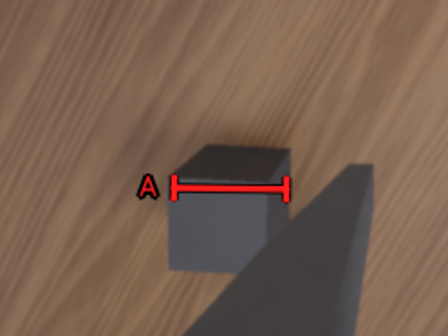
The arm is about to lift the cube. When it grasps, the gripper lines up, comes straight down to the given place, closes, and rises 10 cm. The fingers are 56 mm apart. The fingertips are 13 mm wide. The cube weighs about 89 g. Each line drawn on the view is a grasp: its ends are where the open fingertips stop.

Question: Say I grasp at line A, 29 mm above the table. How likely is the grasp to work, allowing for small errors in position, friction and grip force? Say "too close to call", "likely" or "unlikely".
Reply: likely
